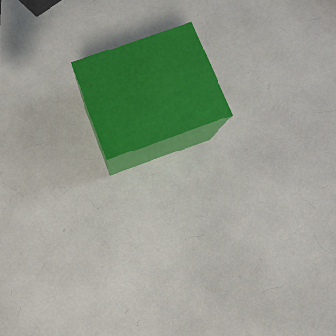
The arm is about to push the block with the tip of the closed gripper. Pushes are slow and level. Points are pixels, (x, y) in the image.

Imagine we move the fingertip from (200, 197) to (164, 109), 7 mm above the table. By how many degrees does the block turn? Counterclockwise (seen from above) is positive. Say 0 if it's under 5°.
45

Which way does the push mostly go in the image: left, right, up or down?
up
